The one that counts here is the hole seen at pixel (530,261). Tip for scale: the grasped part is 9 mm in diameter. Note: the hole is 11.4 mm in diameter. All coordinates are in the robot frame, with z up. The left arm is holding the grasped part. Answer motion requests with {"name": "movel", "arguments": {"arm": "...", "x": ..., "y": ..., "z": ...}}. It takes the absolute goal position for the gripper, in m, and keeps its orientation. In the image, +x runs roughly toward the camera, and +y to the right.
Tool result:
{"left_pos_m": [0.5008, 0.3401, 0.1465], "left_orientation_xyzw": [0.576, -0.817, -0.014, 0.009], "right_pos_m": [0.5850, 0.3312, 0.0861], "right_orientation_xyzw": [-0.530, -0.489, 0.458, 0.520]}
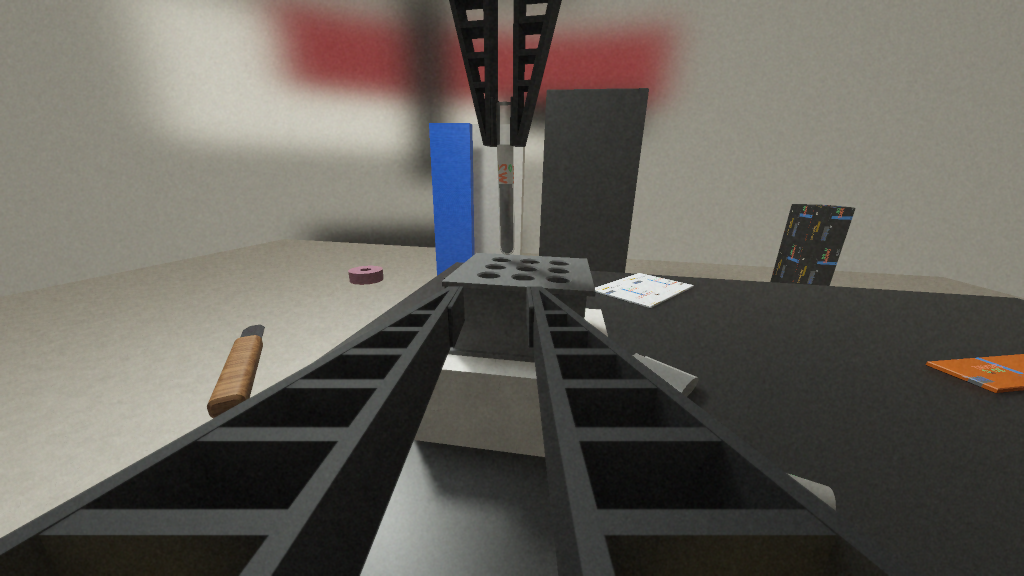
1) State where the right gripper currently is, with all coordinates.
[0.5850, 0.3312, 0.0861]
